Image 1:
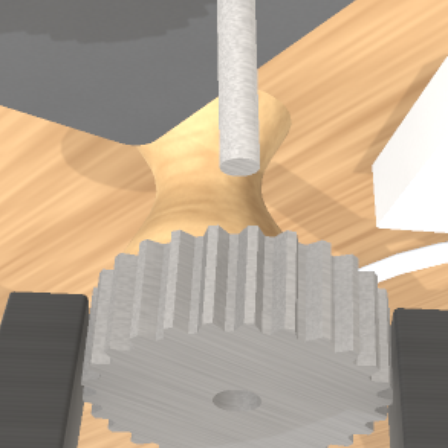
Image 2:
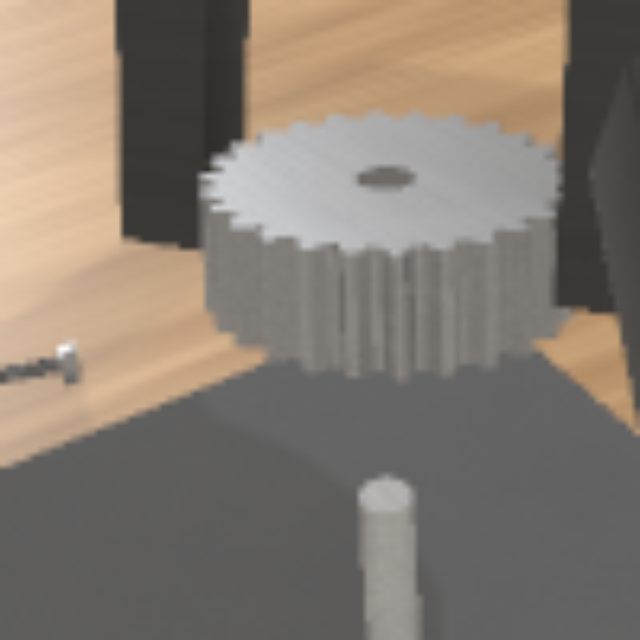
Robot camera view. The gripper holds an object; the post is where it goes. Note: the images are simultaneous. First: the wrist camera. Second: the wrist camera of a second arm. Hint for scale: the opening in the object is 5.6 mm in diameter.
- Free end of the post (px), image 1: [239, 167]
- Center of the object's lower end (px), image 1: [241, 309]
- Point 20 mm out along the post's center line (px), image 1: [243, 313]
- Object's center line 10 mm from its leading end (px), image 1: [237, 384]
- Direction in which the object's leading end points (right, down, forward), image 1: [0.02, -0.83, 0.55]
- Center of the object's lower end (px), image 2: [389, 296]
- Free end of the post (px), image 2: [386, 495]
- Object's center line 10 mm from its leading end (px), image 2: [386, 198]
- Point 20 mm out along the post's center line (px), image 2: [377, 329]
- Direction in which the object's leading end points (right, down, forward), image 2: [0.07, 0.96, 0.28]
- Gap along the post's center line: 21 mm
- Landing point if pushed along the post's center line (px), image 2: [397, 468]
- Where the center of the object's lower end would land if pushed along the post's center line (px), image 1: [237, 152]

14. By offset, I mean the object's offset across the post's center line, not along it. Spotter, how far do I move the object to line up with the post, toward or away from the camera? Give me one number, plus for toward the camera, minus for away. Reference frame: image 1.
-4 mm

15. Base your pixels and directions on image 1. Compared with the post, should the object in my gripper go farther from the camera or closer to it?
It should go farther from the camera.

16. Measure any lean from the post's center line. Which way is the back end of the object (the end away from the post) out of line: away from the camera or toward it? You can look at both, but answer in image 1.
Toward it

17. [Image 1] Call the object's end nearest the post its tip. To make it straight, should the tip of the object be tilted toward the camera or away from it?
The tip should be tilted 11° toward the camera.

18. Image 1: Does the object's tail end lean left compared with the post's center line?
Yes

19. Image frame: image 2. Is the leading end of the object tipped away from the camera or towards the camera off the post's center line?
Towards

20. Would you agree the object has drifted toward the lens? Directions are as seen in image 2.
No

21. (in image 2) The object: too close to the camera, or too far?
Too far
